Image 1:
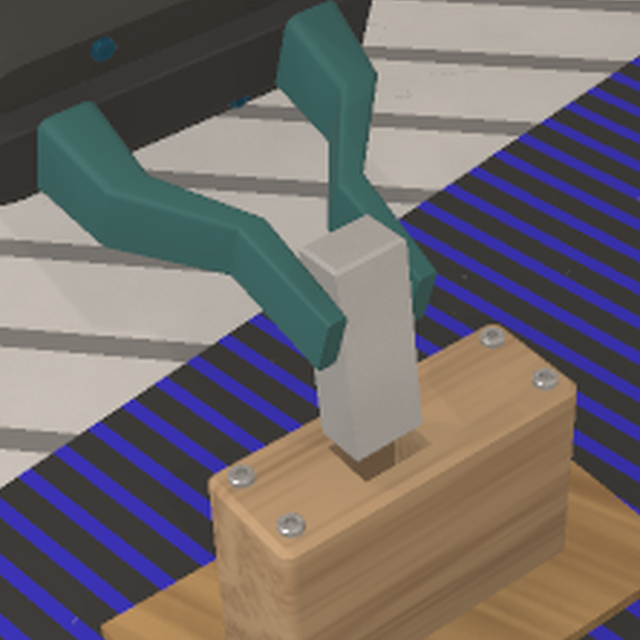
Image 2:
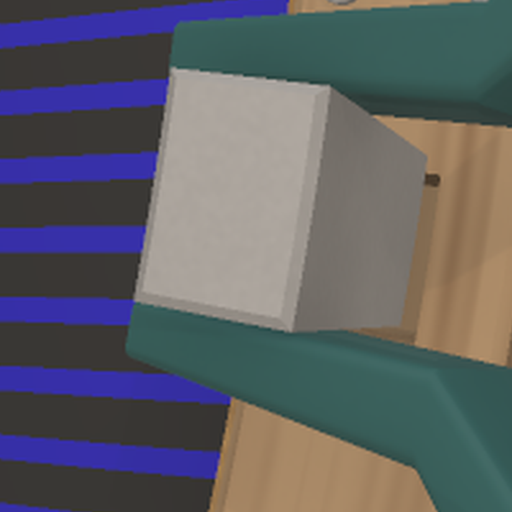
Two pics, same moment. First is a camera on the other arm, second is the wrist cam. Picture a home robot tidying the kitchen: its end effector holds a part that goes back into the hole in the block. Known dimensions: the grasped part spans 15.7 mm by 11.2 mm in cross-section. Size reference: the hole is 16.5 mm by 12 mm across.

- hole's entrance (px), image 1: [380, 445]
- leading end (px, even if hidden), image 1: [372, 431]
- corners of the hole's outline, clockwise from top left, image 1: [328, 447], [394, 410], [432, 444], [365, 482]
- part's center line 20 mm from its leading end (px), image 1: [363, 350]
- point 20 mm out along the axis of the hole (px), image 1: [378, 369]
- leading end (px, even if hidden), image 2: [360, 231]
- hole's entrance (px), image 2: [371, 252]
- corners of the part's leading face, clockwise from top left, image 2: [323, 149], [420, 163], [395, 316], [299, 298]
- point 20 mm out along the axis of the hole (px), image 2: [308, 244]
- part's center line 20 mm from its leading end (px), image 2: [313, 219]
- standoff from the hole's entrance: 5.0 mm
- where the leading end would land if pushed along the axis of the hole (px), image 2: [373, 234]
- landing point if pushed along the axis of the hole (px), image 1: [373, 449]
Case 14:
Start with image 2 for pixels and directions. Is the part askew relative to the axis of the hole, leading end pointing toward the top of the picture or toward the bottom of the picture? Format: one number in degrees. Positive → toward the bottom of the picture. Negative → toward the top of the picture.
1.0
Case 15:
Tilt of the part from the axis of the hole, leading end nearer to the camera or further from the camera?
further
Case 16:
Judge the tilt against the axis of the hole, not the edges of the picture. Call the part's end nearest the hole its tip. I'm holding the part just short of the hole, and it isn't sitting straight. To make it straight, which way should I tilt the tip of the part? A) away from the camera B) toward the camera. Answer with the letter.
B
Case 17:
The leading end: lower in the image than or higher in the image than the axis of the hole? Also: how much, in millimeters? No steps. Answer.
higher, 1.7 mm
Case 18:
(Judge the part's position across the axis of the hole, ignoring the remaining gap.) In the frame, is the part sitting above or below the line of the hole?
Above
